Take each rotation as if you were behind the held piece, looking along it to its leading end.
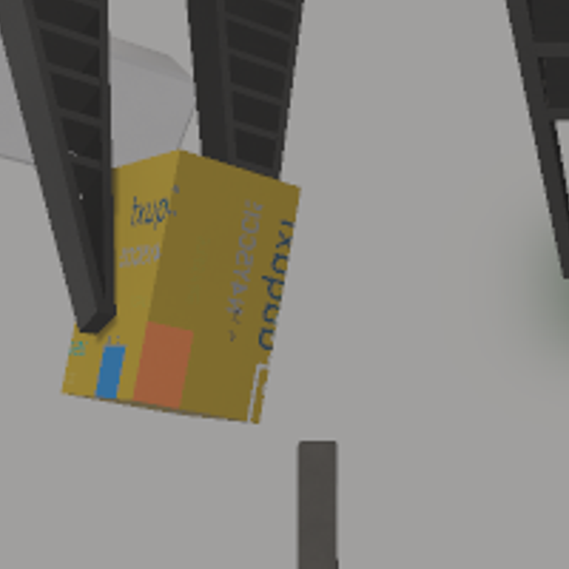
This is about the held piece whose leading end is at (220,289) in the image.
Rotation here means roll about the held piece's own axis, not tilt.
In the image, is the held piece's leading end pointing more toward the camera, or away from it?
Toward
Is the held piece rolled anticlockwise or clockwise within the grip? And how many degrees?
2° anticlockwise
